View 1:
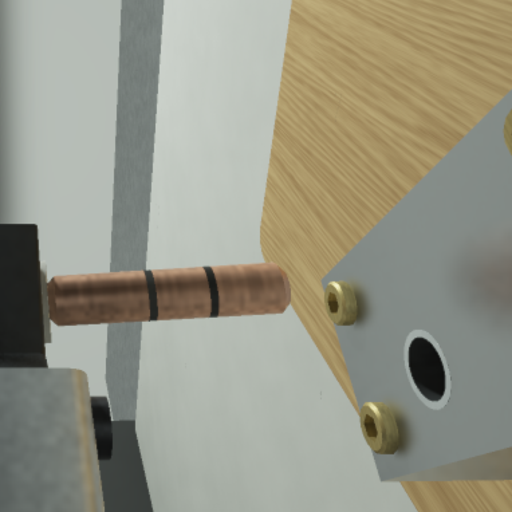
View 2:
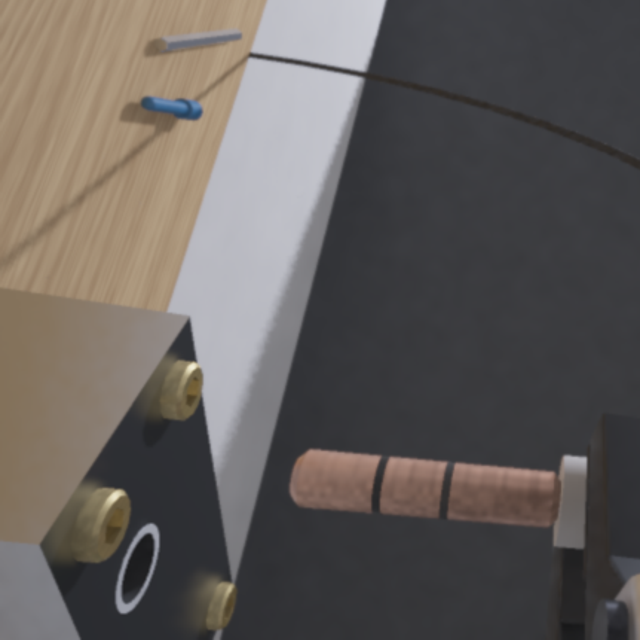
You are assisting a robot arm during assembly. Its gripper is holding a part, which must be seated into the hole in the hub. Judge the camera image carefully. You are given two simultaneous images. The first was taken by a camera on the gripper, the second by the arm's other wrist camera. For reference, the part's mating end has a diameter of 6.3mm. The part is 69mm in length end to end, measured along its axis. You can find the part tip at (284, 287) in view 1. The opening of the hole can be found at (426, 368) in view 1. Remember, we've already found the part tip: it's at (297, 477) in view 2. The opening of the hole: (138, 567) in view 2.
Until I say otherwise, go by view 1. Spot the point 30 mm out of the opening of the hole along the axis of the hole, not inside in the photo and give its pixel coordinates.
(161, 373)
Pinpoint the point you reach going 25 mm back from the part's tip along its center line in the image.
(87, 299)
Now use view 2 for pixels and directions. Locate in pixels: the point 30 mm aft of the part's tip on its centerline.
(559, 500)
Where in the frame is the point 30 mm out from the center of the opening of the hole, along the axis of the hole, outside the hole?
(436, 595)
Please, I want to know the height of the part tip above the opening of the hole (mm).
12.3 mm
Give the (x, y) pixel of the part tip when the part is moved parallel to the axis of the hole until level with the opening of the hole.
(181, 463)
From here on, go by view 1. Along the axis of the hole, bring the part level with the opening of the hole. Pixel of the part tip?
(382, 285)
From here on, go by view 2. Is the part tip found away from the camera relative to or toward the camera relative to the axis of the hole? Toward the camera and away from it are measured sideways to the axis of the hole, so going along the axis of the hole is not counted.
away
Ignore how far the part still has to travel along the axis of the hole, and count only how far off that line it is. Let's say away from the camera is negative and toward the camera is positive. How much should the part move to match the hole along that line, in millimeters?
+3.4 mm
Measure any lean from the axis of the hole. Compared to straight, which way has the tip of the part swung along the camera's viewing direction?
Away from the camera
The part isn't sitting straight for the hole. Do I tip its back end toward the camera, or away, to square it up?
Away
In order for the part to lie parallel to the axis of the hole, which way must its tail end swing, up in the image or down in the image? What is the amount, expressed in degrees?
down, 1.3°
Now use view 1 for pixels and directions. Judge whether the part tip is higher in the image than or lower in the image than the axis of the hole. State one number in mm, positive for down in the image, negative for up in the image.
-9.6
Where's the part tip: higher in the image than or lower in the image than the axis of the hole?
higher
